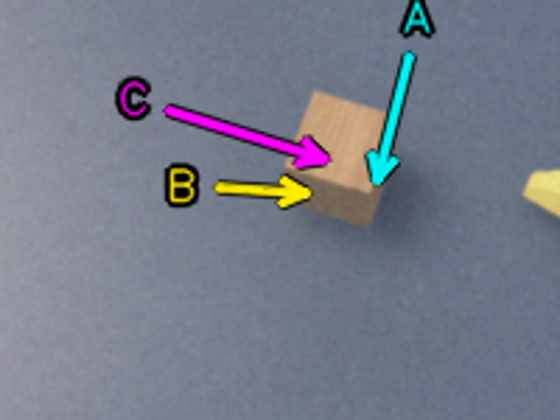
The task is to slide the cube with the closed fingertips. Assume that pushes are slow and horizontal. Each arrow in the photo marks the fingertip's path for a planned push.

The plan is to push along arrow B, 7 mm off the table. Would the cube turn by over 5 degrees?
Yes.
